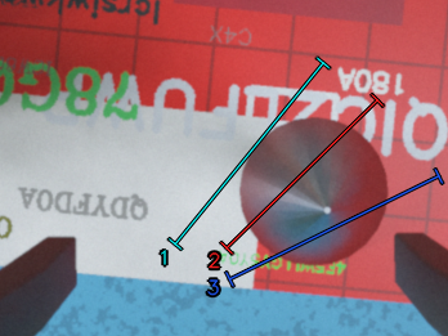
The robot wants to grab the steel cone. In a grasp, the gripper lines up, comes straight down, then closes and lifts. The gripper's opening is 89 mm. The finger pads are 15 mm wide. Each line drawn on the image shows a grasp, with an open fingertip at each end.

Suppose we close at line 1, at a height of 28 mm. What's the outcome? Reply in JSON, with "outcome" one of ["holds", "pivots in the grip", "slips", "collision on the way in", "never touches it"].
{"outcome": "never touches it"}
